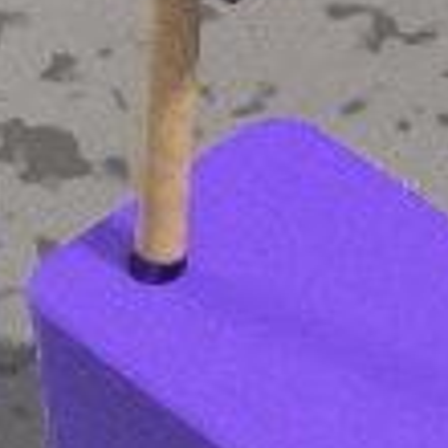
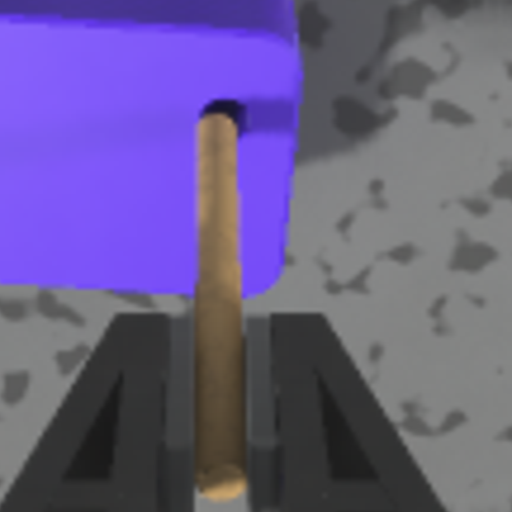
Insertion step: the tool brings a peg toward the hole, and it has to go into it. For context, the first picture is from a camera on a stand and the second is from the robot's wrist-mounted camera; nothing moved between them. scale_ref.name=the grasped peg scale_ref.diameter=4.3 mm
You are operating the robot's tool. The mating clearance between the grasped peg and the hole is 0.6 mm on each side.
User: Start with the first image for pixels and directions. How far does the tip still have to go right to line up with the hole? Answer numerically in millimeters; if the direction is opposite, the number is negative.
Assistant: -0.4
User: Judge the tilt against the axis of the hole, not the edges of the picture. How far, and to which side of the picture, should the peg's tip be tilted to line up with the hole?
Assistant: 7° to the right
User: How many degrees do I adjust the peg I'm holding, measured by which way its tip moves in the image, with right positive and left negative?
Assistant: 7°
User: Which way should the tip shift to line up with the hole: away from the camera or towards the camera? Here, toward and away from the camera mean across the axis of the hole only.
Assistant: Away
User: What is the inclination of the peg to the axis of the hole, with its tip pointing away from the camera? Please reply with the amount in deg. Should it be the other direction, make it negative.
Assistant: -7
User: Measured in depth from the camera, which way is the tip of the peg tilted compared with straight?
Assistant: Toward the camera
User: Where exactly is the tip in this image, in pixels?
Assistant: (160, 251)
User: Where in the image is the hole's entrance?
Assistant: (156, 262)
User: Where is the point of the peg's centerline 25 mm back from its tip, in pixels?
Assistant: (175, 11)
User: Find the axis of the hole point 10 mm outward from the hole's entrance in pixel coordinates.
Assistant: (149, 180)
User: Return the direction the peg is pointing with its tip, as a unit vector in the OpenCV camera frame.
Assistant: [-0.12, 0.77, 0.63]
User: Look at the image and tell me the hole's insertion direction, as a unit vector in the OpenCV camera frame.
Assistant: [-0.02, 0.68, 0.73]
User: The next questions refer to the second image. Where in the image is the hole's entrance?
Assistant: (224, 121)
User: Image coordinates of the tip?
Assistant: (216, 128)
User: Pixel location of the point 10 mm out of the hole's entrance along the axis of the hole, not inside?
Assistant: (225, 165)
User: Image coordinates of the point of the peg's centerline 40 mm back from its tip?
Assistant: (220, 416)
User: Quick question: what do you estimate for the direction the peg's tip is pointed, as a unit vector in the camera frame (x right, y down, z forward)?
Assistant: [0.02, -0.50, 0.86]
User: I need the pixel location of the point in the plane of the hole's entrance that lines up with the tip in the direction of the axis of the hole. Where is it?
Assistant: (216, 119)
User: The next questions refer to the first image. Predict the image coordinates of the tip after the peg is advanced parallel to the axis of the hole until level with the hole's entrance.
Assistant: (162, 268)
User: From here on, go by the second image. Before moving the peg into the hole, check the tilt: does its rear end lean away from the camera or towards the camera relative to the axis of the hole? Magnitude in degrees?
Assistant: Away, 10°
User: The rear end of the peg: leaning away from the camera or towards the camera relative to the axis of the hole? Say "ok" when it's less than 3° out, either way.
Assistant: Away
